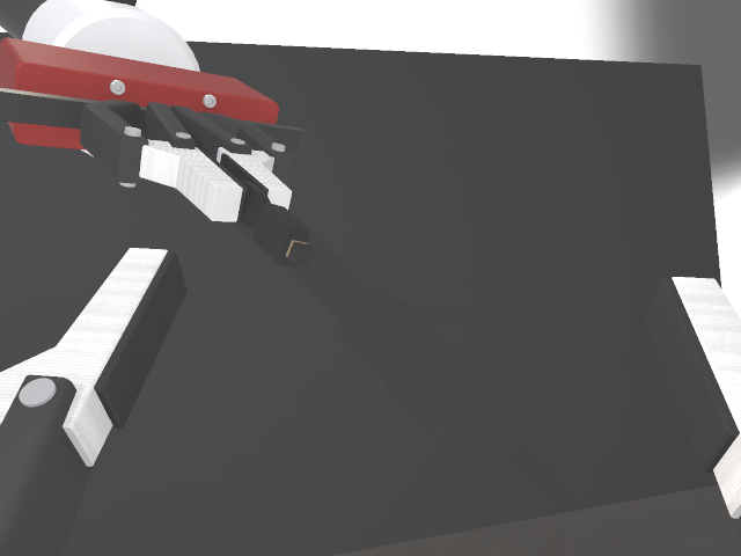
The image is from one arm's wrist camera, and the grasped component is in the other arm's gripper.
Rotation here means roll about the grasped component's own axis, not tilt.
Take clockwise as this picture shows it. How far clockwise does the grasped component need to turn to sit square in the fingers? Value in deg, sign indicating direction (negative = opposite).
-10.8

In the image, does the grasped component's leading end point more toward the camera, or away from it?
Toward
